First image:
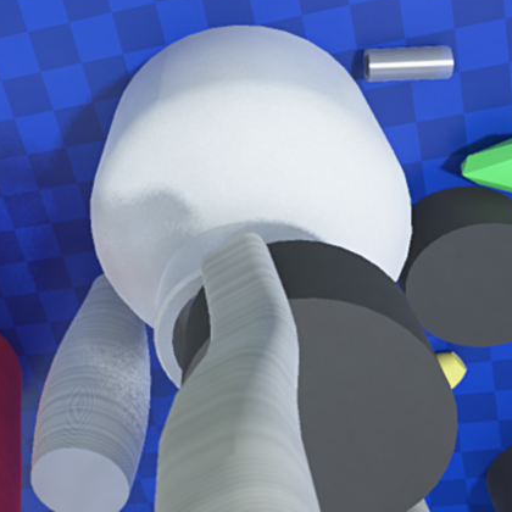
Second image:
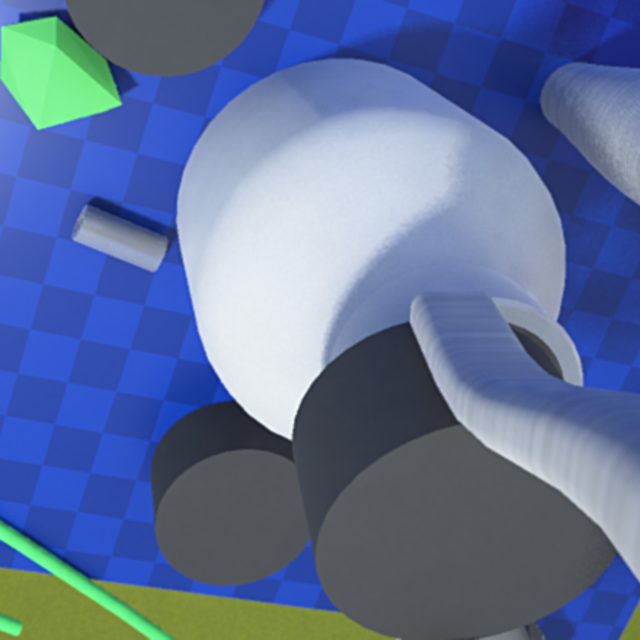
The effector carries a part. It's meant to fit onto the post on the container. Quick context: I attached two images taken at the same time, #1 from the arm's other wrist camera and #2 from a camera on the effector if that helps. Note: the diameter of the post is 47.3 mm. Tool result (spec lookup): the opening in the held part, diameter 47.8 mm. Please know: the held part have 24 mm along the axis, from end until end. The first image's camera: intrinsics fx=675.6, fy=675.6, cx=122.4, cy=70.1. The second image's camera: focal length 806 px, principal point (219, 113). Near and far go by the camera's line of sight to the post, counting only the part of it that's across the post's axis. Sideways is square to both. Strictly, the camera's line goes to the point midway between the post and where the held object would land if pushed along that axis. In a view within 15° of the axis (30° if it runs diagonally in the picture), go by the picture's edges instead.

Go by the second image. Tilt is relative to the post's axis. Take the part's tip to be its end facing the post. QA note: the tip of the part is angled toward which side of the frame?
Right

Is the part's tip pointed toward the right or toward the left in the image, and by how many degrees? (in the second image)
Toward the right, 7°

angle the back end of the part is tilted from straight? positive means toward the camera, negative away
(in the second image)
-5°

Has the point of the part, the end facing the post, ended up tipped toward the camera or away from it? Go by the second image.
Toward the camera

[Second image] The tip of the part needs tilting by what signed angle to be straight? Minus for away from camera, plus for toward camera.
-5°

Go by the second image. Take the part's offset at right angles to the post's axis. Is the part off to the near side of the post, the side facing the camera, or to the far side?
near

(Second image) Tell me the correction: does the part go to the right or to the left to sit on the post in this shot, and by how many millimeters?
To the right, 8.0 millimeters

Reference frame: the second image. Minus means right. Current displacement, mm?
8.0 mm
